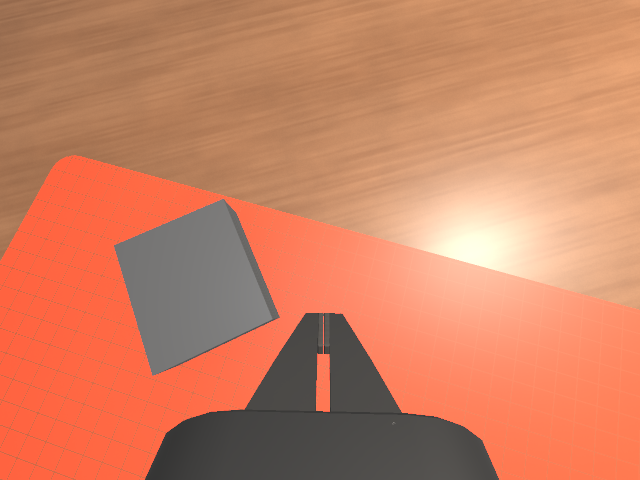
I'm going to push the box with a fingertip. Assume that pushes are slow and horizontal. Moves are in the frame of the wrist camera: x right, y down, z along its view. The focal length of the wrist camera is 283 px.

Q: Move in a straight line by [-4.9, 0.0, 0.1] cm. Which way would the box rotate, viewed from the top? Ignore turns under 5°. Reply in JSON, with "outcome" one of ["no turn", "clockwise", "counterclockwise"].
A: {"outcome": "clockwise"}
